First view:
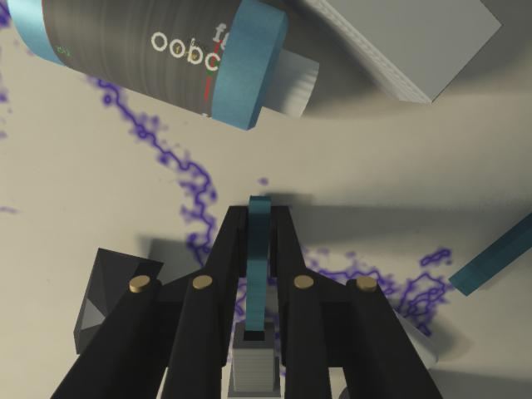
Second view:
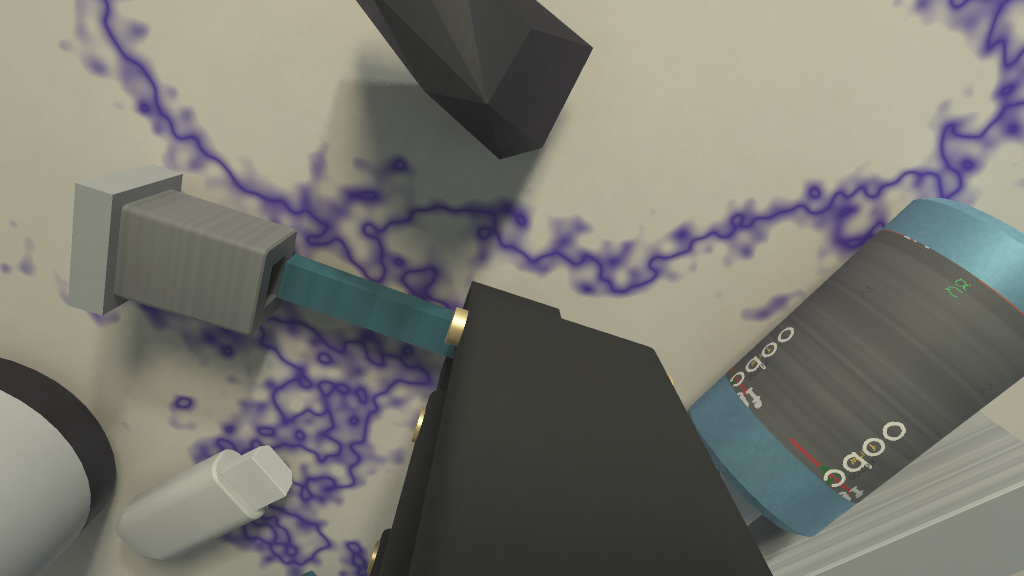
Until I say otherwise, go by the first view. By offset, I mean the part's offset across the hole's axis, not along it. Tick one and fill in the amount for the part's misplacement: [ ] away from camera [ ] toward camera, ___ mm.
Away from camera, 4 mm
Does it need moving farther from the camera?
No.
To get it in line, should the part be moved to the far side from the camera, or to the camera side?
To the camera side, 4 mm.
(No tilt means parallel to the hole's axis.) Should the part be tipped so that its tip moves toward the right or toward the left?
Its tip should move toward the right.
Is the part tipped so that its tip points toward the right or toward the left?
Its tip points toward the left.
